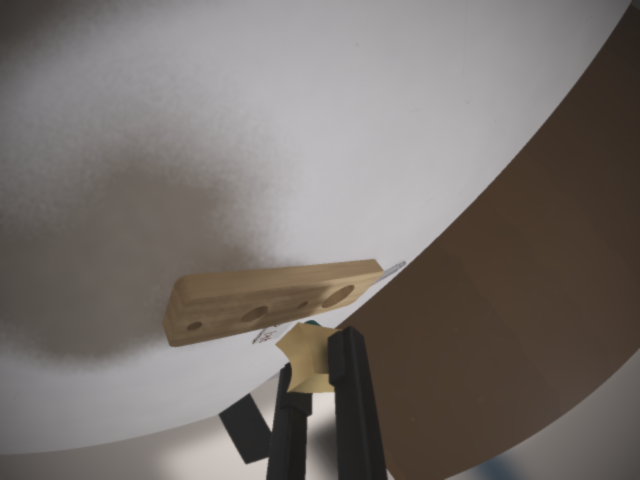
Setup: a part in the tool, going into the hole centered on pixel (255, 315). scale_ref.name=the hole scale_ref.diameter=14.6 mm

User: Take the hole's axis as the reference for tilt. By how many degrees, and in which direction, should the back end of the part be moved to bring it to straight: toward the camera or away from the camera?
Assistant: 16°, away from the camera

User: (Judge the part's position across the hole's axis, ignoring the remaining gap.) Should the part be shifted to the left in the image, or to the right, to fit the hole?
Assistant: It should be shifted to the left.

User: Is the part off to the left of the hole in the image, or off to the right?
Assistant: It's off to the right.

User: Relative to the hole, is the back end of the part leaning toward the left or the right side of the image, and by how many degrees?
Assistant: Toward the left side, 13 degrees

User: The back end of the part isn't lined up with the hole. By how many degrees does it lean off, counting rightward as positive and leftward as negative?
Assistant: -13°

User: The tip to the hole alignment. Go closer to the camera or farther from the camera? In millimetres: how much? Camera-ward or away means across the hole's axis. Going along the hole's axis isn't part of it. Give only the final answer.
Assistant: closer, 28 mm

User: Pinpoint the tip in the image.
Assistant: (309, 323)

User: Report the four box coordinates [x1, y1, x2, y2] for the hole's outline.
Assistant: [241, 306, 268, 323]

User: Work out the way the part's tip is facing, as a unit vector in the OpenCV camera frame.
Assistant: [-0.28, -0.64, 0.71]

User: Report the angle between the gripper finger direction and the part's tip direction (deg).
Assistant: 25°

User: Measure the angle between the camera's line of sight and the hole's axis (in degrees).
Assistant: 69°

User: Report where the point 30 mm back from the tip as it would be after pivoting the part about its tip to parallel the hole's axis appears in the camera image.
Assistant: (337, 369)

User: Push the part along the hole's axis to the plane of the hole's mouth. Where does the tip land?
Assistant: (301, 310)
